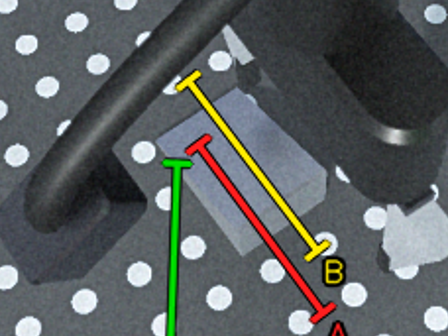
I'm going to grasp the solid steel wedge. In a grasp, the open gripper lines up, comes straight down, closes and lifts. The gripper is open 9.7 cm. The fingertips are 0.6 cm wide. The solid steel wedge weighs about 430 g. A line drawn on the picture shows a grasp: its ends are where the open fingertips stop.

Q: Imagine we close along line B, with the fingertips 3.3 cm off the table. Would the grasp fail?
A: Yes.
